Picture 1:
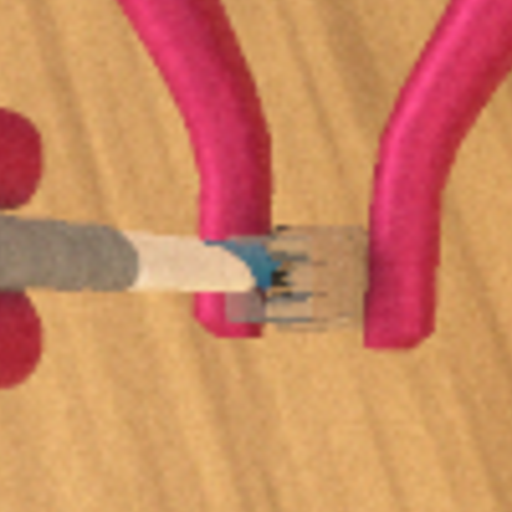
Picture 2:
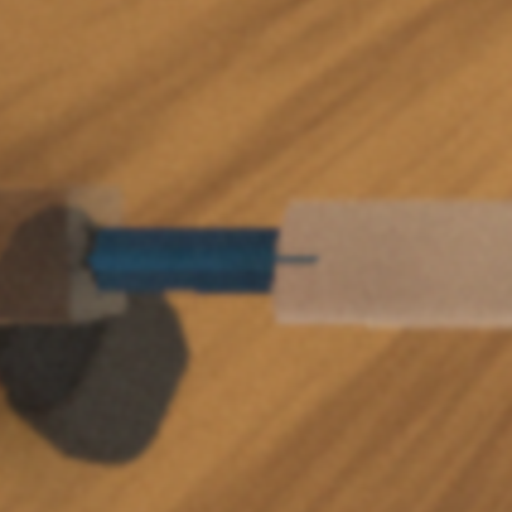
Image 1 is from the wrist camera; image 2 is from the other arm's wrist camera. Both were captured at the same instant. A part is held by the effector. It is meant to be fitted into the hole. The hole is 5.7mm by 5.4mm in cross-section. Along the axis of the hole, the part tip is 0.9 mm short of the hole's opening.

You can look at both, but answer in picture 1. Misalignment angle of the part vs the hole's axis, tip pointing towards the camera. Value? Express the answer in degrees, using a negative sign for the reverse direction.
0.0

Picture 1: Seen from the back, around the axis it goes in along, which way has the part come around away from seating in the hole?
Clockwise

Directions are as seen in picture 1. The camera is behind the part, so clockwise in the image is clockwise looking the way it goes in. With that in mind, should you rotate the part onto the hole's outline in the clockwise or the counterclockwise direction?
Rotate it in the counterclockwise direction.
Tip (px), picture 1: [261, 267]
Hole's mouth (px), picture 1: [269, 278]
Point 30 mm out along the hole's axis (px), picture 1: [155, 281]
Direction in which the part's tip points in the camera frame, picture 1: [0.20, 0.03, 0.98]
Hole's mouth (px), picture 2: [97, 252]
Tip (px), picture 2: [101, 260]
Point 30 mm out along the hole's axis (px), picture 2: [504, 252]
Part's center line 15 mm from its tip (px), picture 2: [300, 261]
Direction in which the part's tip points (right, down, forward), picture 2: [-0.97, 0.00, 0.24]
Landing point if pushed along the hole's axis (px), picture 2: [90, 260]
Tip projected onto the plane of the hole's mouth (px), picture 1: [264, 267]

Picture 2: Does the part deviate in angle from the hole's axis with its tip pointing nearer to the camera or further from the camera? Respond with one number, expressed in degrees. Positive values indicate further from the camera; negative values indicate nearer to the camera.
1.4

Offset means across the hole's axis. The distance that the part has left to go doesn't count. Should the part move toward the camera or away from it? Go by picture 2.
away

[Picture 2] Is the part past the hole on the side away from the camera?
No
